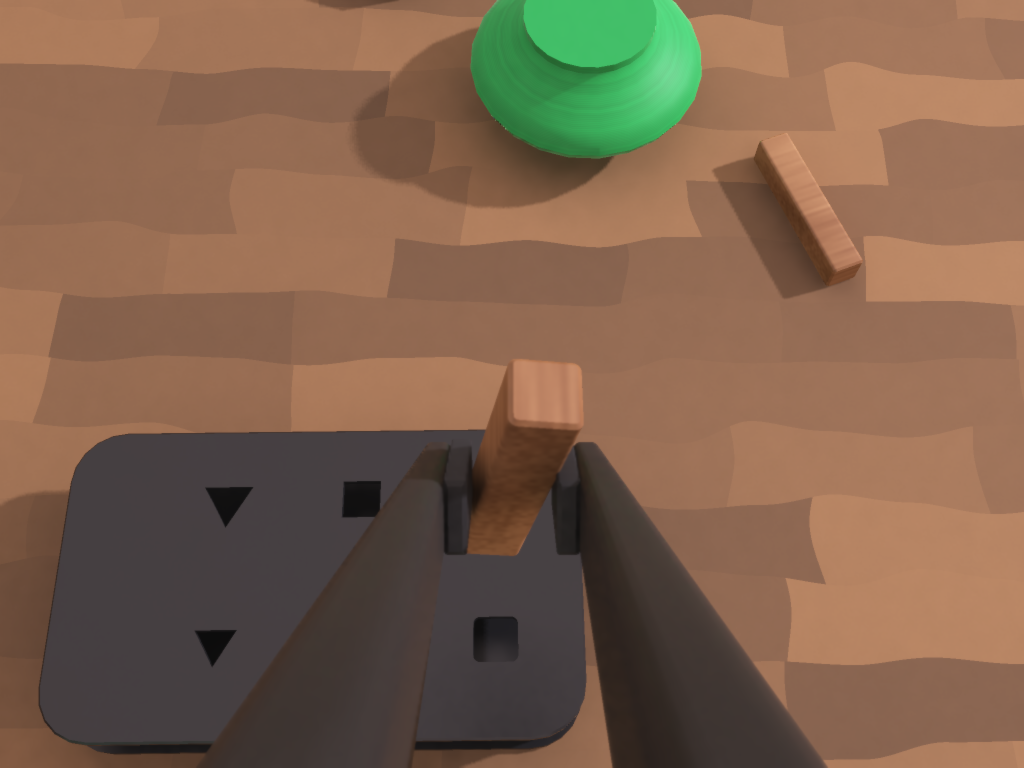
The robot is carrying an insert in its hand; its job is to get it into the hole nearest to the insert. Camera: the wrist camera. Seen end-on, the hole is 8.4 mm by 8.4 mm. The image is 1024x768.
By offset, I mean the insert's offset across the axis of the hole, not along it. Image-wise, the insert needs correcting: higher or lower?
Lower
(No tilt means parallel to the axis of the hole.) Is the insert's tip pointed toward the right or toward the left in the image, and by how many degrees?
Toward the left, 10°
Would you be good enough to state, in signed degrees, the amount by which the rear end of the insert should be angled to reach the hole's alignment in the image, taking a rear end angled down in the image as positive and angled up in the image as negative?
+4°
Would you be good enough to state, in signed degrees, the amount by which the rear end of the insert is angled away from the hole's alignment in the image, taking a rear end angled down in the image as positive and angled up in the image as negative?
-4°
